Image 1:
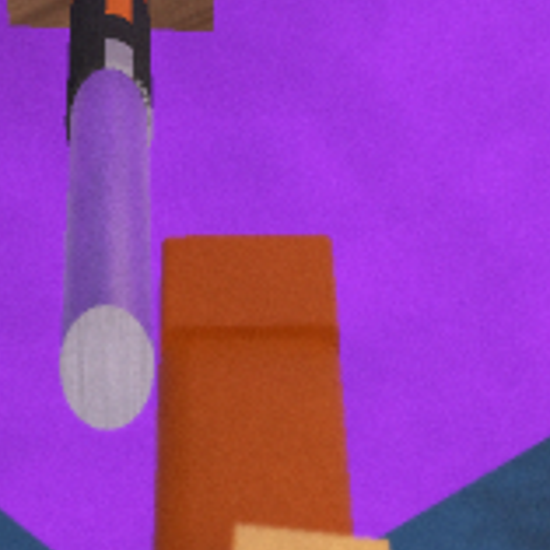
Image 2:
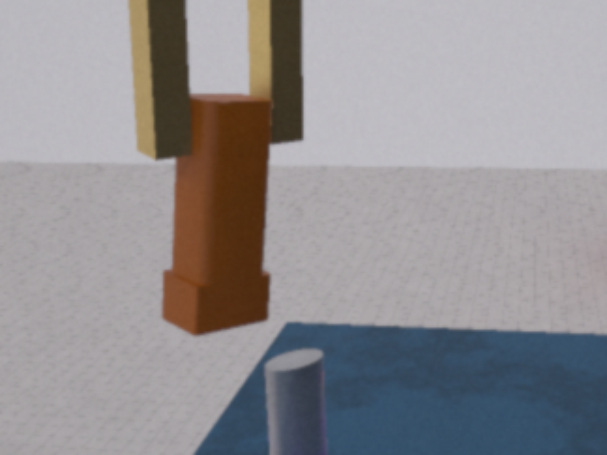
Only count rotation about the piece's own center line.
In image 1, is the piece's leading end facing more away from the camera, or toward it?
Away

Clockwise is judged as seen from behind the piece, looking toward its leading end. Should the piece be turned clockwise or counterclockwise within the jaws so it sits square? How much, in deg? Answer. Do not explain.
Clockwise, 8.2°
